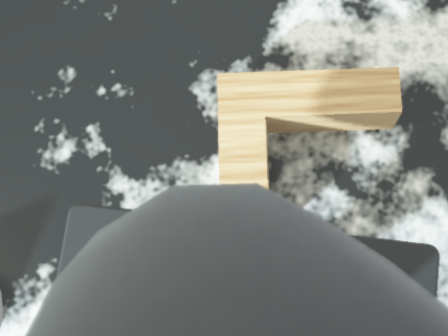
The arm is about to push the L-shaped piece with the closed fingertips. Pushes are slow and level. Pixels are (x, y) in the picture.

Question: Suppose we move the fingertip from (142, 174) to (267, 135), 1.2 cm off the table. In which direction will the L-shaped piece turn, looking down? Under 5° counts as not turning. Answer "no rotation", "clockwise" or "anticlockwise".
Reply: no rotation
